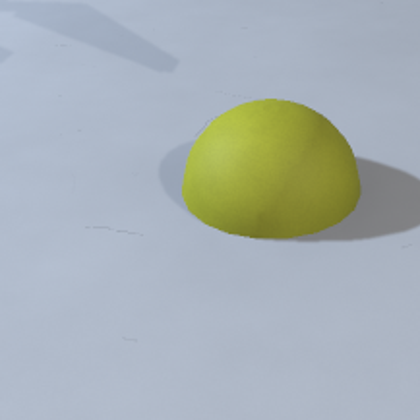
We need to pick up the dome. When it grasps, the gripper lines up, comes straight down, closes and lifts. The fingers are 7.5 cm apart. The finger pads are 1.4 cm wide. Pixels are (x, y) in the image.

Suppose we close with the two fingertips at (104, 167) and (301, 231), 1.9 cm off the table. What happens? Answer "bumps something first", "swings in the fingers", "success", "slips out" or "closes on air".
closes on air
